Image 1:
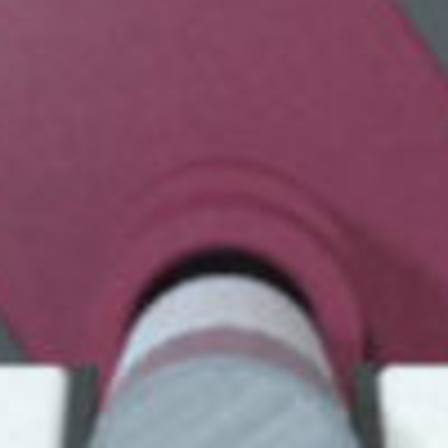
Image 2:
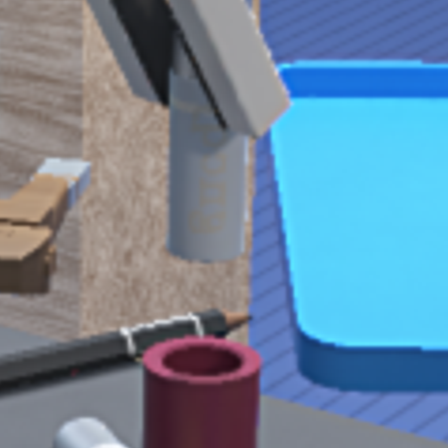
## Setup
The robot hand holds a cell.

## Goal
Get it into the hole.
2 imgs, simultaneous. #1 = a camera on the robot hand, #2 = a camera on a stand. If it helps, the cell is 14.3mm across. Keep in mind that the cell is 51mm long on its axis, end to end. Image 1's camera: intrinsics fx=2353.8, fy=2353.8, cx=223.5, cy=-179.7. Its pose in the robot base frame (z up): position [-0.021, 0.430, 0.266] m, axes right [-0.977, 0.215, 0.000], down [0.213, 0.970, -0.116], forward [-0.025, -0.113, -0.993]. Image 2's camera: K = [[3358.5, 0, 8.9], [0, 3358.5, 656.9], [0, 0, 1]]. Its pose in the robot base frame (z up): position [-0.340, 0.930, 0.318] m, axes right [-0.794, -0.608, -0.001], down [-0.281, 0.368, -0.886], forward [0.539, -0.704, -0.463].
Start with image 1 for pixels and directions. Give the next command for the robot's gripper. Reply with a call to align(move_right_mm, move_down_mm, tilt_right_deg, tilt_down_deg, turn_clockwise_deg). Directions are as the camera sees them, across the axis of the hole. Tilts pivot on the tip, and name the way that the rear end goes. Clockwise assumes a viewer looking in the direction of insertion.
align(0.0, 0.0, 0, 0, 0)
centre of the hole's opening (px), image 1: (224, 348)
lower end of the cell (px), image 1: (224, 382)
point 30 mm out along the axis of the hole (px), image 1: (224, 397)
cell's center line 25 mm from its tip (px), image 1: (224, 433)
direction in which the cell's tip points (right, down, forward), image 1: [0.00, 0.12, 0.99]
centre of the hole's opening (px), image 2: (202, 359)
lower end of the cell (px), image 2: (205, 250)
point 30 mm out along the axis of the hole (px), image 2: (206, 205)
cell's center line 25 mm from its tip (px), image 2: (209, 118)
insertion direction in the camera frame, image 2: [0.00, 0.89, 0.46]
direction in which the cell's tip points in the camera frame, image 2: [0.00, 0.89, 0.46]
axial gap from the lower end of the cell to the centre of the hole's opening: 21 mm
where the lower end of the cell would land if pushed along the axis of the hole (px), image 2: (202, 359)
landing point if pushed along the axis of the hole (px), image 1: (224, 348)
